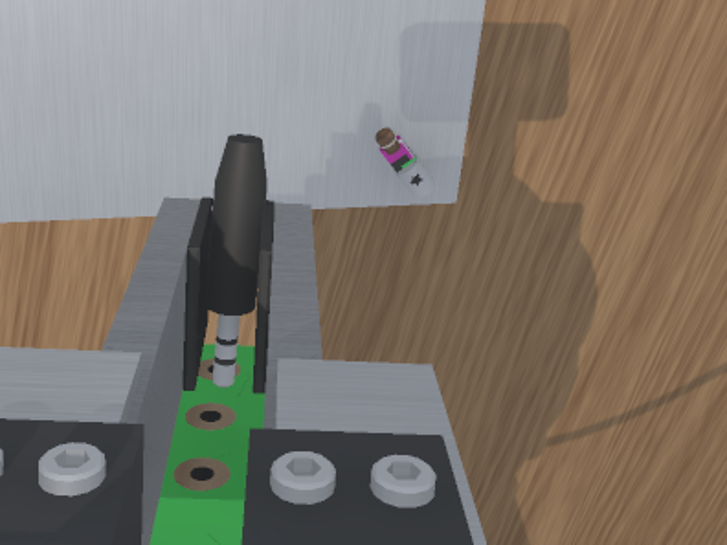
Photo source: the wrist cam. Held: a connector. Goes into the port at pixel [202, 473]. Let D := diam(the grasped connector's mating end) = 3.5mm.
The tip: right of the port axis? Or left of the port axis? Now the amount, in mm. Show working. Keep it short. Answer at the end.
Tip at (222, 384), port at (202, 473)
Gap along the axis ≈ 8.1 mm
Pushed straight in, it lands at (221, 428)
Its miss has a component of 17.2 px right
Scale that way ≈ 6.33 px/mm
Offset = 17.2 / 6.33 = 2.7 mm
Answer: 2.7 mm right
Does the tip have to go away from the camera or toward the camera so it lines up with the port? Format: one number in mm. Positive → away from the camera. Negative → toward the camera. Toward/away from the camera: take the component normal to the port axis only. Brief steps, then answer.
Tip at (222, 384), port at (202, 473)
Gap along the axis ≈ 8.1 mm
Pushed straight in, it lands at (221, 428)
Its miss has a component of 45.6 px away from the camera
Scale that way ≈ 3.52 px/mm
Offset = 45.6 / 3.52 = 13.0 mm
Answer: -13.0
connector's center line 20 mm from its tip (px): (233, 269)
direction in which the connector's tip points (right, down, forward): [-0.11, 0.97, 0.22]
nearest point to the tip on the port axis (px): (203, 426)
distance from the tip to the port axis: 13.2 mm
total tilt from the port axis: 3 deg
